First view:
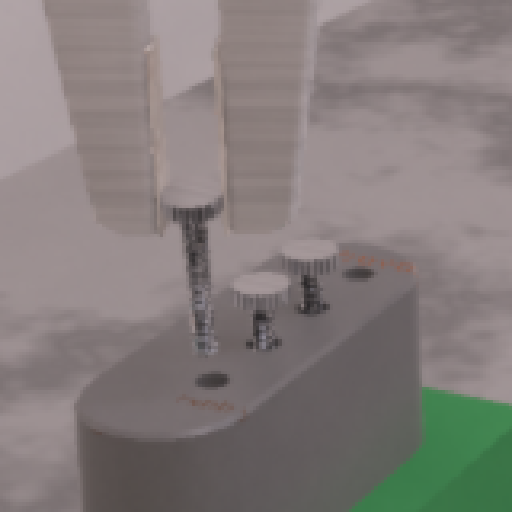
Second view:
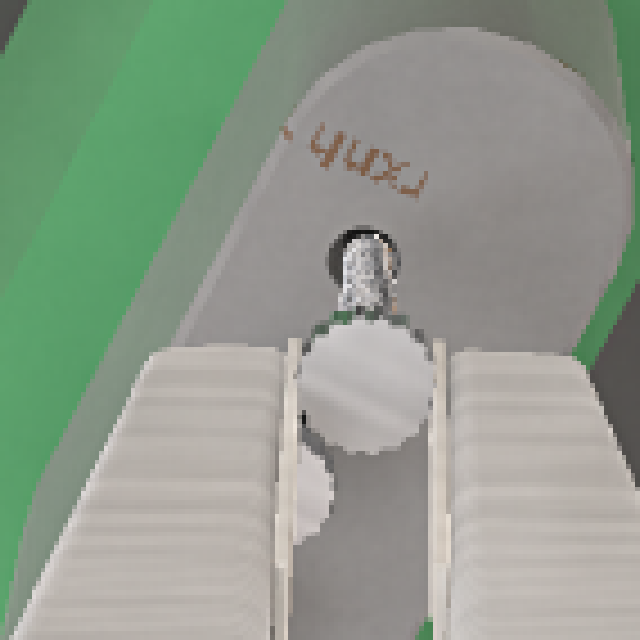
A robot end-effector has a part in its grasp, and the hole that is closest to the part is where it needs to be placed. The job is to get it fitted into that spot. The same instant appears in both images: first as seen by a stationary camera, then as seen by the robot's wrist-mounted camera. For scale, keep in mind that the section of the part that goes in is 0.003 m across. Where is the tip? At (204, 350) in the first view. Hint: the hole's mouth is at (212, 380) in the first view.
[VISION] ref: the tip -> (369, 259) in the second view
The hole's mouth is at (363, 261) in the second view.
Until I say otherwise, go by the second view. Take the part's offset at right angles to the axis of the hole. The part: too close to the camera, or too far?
Too close

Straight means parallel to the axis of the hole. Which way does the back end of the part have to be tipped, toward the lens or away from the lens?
Away from the lens
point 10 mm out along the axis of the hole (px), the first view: (208, 302)
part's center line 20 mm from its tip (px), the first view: (191, 200)
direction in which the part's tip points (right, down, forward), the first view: [0.05, 0.90, 0.43]
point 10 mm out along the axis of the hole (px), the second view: (360, 342)
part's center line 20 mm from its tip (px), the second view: (366, 379)
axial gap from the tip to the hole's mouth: 5.1 mm
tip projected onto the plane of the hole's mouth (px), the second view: (370, 220)
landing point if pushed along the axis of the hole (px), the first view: (207, 390)
